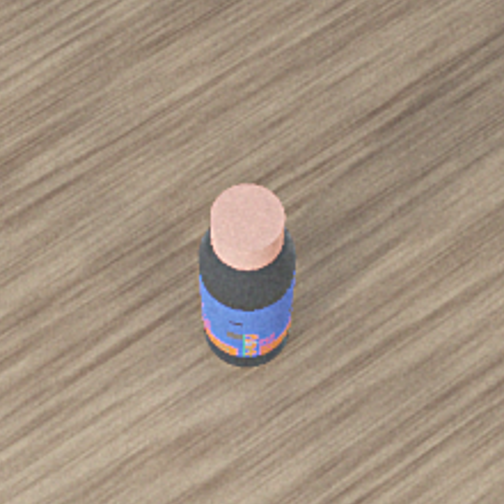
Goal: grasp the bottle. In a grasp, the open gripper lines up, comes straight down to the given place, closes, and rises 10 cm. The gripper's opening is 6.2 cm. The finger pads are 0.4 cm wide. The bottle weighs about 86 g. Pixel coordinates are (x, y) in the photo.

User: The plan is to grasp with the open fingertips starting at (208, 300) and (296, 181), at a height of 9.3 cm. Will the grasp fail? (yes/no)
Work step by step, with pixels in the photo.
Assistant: Way in: clear.
The fingers overlap it by 2.3 cm from their tips.
Width at the pads: 2.9 cm
Once gripped, the pads press on it about 10° from head-on.
Weight: about 86 g
Center of mass: (247, 283), 0.1 cm horizontally from the middle of where it's gripped
The pads can hold that.
Answer: no
